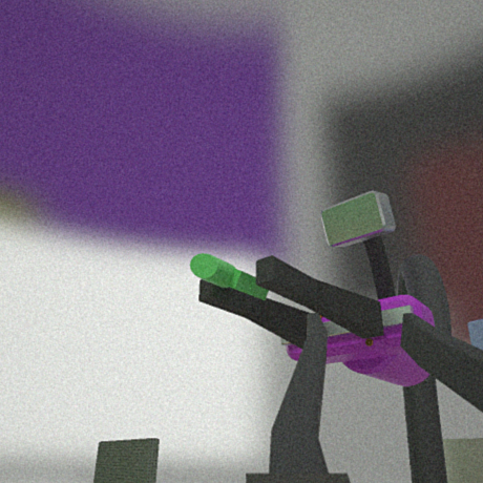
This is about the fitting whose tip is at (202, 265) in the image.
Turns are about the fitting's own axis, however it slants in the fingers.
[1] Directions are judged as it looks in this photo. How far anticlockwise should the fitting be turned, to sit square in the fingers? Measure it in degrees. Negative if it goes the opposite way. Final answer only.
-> 29
